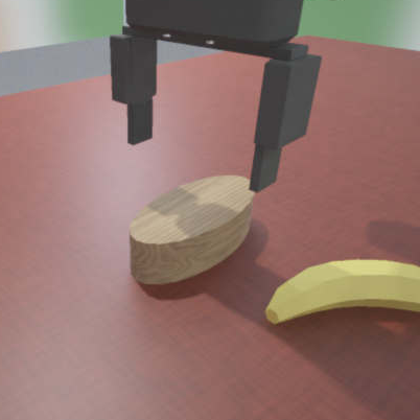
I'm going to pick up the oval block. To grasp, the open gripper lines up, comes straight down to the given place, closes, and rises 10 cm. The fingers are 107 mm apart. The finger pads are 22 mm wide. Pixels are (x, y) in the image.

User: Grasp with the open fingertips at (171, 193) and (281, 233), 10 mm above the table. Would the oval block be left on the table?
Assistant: No
